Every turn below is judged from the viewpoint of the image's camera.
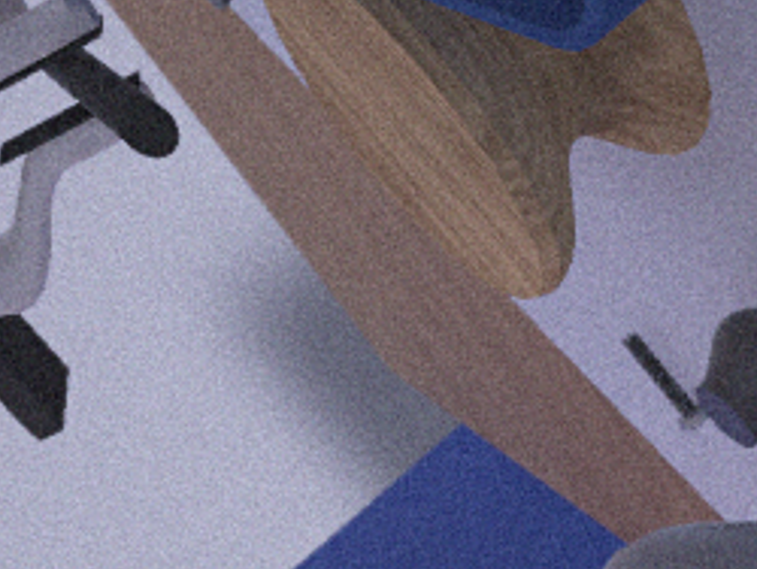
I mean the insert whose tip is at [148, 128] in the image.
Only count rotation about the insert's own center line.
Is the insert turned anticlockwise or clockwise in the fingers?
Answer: anticlockwise
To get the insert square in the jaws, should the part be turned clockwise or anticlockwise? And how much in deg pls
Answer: 16° clockwise
